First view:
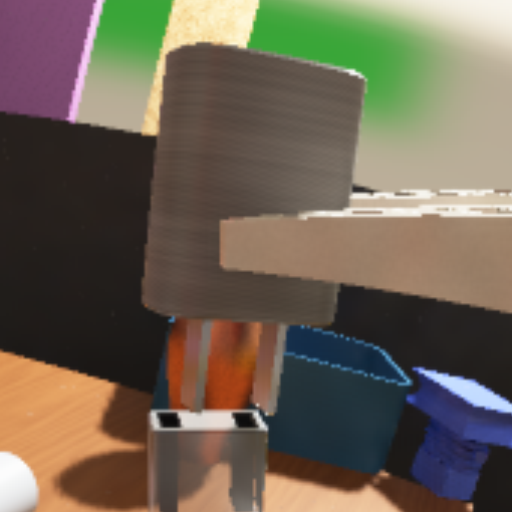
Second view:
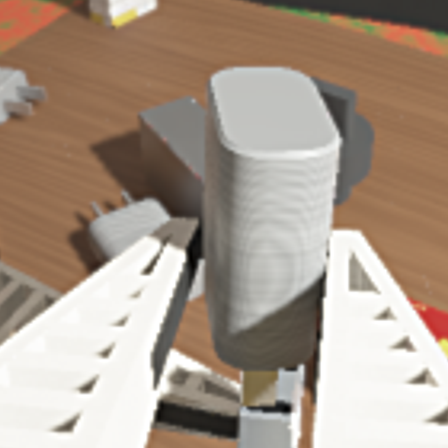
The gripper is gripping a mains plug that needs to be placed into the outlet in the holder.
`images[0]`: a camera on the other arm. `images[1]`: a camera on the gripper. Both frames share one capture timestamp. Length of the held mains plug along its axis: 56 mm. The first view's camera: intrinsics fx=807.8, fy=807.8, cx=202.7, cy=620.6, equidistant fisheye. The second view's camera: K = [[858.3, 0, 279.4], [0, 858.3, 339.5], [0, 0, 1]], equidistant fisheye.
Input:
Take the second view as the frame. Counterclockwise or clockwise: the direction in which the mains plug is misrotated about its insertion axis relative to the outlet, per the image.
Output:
counterclockwise
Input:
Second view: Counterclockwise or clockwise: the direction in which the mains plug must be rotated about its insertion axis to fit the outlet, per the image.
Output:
clockwise
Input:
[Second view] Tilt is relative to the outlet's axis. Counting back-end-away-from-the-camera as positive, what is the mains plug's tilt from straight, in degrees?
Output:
-4 degrees
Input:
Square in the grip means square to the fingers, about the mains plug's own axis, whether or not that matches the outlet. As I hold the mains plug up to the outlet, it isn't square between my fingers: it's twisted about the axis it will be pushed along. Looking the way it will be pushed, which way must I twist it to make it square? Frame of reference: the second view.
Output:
Clockwise
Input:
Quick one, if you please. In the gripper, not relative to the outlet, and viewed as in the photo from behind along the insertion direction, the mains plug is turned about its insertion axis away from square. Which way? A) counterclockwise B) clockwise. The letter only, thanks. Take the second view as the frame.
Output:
A
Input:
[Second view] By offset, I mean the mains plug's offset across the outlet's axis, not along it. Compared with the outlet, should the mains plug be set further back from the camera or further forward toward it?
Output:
Further back
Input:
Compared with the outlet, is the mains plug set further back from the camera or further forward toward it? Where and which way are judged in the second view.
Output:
Further forward
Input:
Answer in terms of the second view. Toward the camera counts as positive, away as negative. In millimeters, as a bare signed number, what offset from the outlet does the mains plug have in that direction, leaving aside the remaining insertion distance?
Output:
2.6
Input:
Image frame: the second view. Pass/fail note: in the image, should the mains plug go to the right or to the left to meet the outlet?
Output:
To the right
